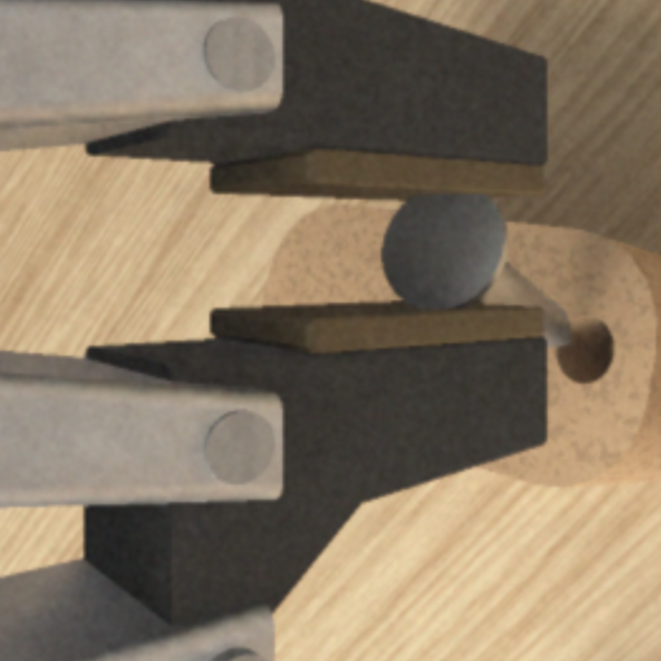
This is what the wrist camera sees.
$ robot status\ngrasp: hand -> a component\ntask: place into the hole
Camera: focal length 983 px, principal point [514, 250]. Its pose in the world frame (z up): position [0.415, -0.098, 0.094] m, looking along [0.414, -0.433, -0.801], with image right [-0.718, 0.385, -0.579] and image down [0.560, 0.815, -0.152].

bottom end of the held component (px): [567, 340]
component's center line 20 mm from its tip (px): [507, 295]
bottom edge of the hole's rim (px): [580, 383]
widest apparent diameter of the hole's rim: 69 px
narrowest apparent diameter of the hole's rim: 58 px
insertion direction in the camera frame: [0.58, 0.15, 0.80]
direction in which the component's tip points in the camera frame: [0.34, 0.30, 0.89]
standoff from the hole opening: 0.0013 m
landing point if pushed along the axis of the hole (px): [573, 341]
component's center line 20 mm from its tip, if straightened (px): [457, 324]
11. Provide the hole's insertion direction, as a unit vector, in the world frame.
[0.00, 0.00, -1.00]
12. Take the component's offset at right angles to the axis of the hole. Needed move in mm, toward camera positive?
1.6 mm
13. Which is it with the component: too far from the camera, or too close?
Too far from the camera, 1.6 mm.
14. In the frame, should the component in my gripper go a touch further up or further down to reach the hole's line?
down
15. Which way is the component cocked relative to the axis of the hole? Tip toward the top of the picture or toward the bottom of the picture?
down
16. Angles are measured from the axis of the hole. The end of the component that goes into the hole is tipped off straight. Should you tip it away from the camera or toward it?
toward
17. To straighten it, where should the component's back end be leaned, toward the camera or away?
It should be leaned away from the camera.
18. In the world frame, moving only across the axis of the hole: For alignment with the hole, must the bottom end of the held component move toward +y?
yes
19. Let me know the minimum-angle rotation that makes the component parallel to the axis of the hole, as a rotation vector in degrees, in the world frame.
[1, 17, 0]
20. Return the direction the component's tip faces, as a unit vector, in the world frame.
[0.30, -0.01, -0.95]
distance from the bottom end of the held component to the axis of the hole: 0.0018 m
